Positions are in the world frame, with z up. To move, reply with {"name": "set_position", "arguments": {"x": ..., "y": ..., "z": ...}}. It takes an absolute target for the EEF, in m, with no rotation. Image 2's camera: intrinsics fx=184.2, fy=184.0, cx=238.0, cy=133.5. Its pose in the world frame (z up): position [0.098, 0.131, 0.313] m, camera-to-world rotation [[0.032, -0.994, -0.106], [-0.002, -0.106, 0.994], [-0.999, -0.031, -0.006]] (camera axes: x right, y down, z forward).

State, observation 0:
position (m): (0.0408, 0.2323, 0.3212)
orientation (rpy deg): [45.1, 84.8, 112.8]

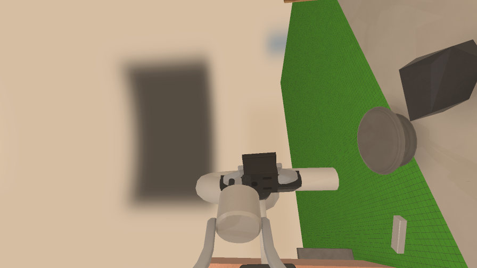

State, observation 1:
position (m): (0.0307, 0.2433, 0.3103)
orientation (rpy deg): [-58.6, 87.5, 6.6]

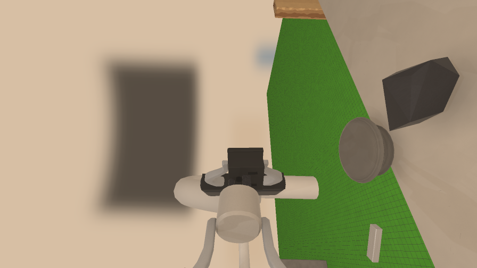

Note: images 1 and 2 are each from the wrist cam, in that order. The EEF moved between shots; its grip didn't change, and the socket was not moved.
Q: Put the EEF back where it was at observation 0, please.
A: {"name": "set_position", "arguments": {"x": 0.0408, "y": 0.2323, "z": 0.3212}}
